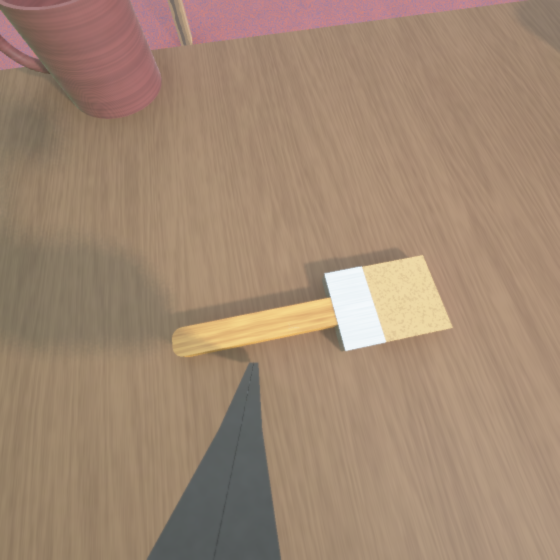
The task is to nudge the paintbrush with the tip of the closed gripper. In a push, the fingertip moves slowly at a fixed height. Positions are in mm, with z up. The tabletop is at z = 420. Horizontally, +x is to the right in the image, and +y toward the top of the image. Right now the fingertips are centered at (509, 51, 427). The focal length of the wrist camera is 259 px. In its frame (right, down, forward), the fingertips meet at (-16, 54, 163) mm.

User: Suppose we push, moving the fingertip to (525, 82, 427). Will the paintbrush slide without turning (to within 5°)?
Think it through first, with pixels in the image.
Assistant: The push goes from (254, 366) to (280, 317).
In the image, it goes mostly up.
The center of mass is at (336, 311).
The push's line passes left of the center of mass.
Pushing up, left of the center of mass, turns it clockwise.
Answer: No
